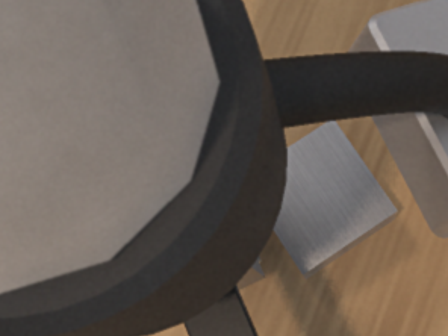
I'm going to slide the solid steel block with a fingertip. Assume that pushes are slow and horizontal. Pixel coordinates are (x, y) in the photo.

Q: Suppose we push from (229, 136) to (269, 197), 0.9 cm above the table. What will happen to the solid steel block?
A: It slides, and turns counterclockwise by about 20° (seen from above).
